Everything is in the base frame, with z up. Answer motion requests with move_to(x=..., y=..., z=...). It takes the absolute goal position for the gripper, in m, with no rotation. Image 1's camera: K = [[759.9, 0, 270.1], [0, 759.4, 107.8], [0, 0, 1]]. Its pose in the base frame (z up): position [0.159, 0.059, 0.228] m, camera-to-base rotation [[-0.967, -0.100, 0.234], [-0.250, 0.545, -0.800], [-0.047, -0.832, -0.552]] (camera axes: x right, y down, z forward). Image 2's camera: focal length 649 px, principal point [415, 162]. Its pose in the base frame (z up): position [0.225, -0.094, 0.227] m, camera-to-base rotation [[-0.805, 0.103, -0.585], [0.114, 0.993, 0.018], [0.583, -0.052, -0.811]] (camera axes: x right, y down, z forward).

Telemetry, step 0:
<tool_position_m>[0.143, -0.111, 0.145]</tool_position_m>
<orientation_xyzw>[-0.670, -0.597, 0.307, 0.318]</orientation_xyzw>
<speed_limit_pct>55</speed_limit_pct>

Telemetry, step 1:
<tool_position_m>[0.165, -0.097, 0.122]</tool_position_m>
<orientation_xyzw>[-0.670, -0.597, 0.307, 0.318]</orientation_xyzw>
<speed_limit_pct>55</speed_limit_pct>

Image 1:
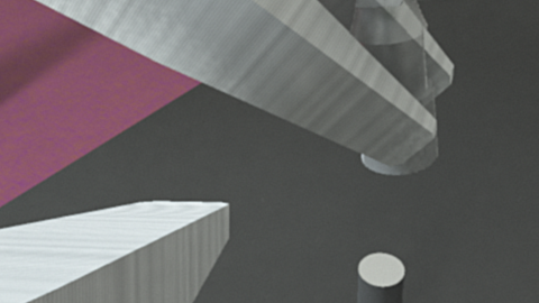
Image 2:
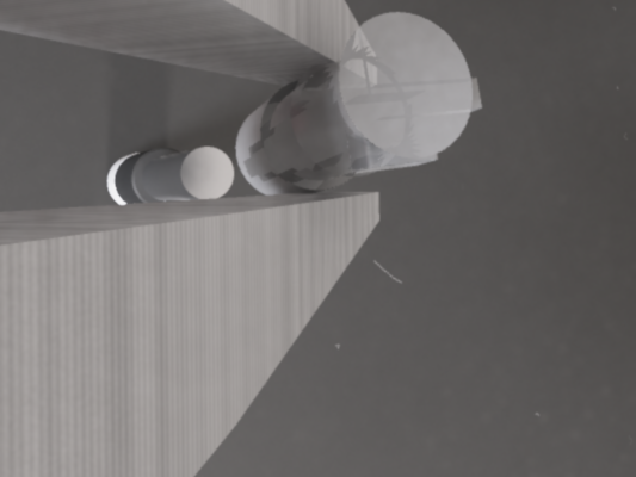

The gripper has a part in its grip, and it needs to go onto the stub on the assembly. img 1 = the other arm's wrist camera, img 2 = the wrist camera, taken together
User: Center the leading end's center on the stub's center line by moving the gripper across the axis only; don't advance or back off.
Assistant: move_to(x=0.168, y=-0.094, z=0.122)

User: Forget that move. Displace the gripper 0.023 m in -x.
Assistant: move_to(x=0.142, y=-0.097, z=0.122)
